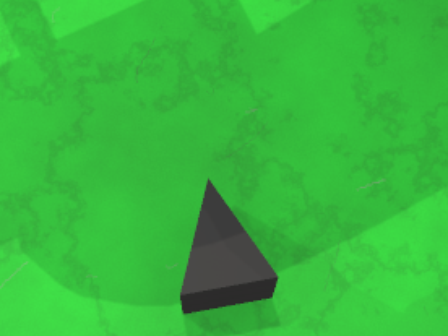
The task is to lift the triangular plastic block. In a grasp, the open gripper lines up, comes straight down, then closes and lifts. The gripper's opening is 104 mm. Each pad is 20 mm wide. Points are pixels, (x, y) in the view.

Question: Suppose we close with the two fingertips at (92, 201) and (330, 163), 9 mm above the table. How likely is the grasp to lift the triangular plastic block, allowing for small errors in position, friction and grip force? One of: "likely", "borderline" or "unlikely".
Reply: borderline
